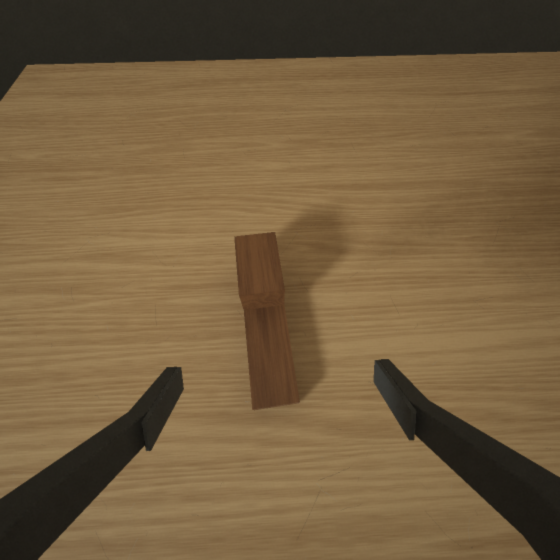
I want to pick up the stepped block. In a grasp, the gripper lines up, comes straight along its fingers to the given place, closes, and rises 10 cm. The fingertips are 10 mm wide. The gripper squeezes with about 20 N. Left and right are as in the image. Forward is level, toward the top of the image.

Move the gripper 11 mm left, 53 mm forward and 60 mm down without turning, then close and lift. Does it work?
No

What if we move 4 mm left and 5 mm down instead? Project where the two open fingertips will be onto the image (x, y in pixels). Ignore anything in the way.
(177, 379) and (360, 372)

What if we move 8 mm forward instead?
(185, 359) and (370, 352)

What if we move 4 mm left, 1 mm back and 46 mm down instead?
(200, 392) and (341, 386)

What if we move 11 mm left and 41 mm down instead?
(185, 388) and (330, 383)
